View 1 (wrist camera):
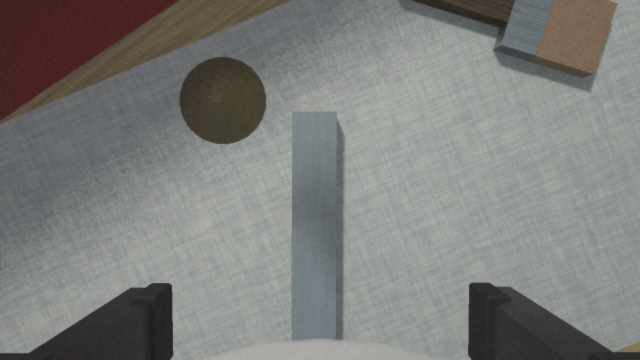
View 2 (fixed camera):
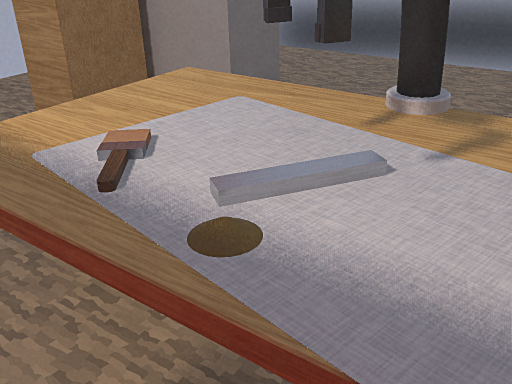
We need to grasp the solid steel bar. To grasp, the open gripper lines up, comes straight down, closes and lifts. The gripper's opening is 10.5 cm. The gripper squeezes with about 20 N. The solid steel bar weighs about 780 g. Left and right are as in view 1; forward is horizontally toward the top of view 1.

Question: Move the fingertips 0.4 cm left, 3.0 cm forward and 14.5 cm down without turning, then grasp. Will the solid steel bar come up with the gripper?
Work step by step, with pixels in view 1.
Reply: Open fingertips: (243, 200) and (385, 200)
Their height above the table: 0.8 cm
Way in: clear.
The fingers overlap it by 0.9 cm from their tips.
Width at the pads: 3.1 cm
Once gripped, the pads press on it head-on.
Weight: about 780 g
Center of mass: (314, 237), 2.7 cm horizontally from the middle of where it's gripped
The pads can hold that.
Answer: Yes

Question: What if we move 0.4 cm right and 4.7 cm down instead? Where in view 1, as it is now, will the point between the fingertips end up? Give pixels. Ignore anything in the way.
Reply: (329, 279)

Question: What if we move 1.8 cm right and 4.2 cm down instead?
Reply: (358, 283)

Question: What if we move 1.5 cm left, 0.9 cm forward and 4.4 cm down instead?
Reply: (288, 262)
